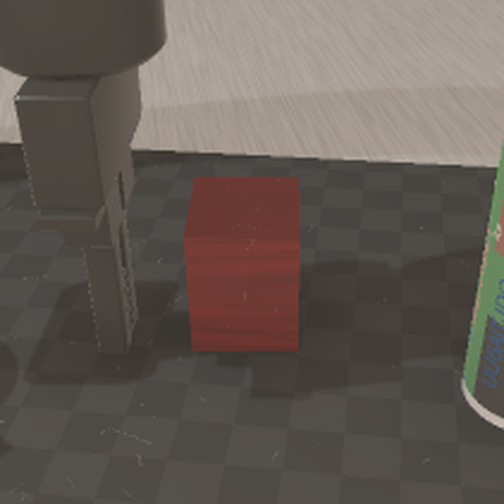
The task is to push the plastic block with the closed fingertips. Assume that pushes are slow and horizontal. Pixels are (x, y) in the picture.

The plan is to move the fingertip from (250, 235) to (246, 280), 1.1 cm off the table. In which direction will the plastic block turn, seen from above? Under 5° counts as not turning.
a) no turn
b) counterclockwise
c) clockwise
a
